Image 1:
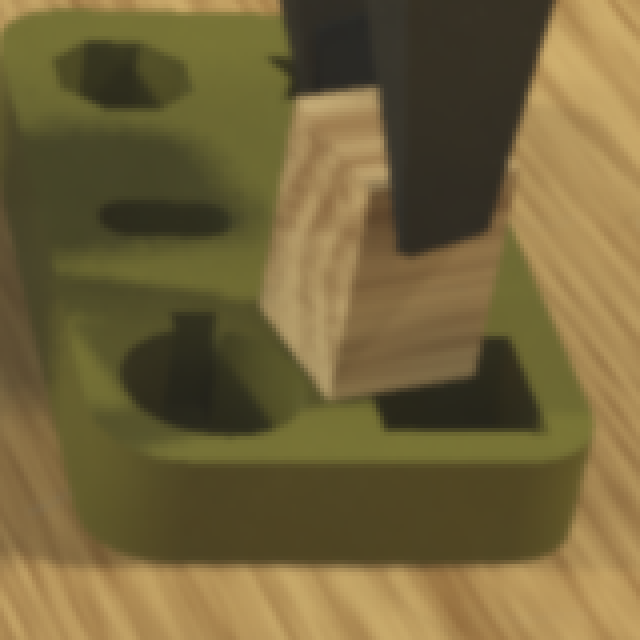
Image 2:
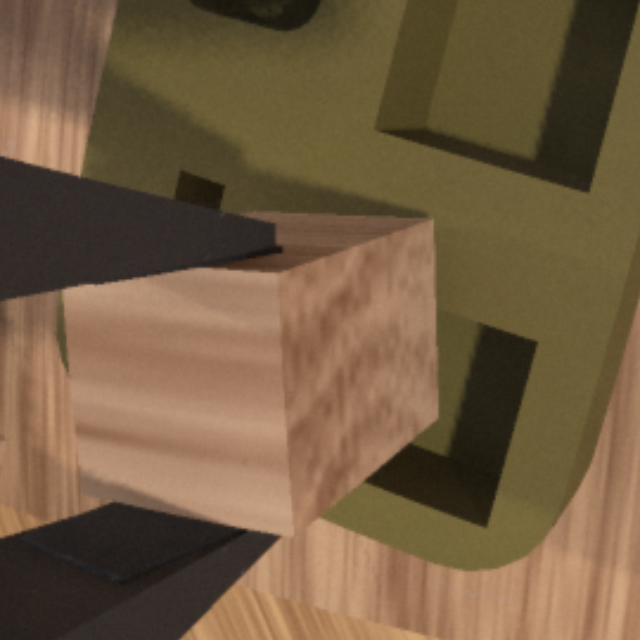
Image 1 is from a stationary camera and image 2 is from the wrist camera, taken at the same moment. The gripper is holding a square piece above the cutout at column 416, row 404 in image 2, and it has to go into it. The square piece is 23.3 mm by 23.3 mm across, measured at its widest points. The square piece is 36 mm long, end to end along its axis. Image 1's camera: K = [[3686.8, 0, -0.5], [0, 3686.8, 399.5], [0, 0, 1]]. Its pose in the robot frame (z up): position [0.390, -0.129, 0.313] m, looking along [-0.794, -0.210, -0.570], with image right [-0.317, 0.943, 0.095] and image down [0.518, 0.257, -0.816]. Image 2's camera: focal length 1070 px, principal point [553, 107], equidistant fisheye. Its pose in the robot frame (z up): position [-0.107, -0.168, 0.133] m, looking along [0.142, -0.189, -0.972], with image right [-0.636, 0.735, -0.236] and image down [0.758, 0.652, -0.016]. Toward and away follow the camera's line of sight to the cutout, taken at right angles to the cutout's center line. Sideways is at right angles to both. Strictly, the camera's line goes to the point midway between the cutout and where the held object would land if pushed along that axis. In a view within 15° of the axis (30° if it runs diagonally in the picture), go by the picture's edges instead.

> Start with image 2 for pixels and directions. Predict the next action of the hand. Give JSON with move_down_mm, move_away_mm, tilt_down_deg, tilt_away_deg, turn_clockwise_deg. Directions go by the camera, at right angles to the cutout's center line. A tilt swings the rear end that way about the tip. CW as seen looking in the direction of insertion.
{"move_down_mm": 13.5, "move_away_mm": -2.0, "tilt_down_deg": -2, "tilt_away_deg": -2, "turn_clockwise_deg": 15}
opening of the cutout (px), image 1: [448, 383]
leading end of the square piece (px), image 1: [365, 340]
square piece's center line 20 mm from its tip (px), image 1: [388, 227]
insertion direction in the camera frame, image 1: [-0.10, 0.82, 0.57]
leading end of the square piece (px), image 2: [343, 313]
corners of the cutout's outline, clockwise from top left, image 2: [347, 277], [538, 341], [486, 528], [306, 458]
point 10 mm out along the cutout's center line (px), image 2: [383, 426]
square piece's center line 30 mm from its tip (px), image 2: [206, 377]
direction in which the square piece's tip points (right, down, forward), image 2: [0.25, -0.03, 0.97]
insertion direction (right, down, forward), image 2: [0.24, 0.02, 0.97]
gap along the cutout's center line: 2 mm
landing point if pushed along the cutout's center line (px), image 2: [349, 311]
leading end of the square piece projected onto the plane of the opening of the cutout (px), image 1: [363, 350]
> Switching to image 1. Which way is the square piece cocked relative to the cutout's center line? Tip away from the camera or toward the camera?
away
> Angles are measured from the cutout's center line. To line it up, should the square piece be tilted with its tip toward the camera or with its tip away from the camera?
Tilt it 2° with its tip toward the camera.
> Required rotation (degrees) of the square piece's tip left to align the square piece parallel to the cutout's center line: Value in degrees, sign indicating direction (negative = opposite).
-1
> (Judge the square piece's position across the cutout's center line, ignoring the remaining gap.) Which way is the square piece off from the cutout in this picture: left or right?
left
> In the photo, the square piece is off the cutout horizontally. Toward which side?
The left side
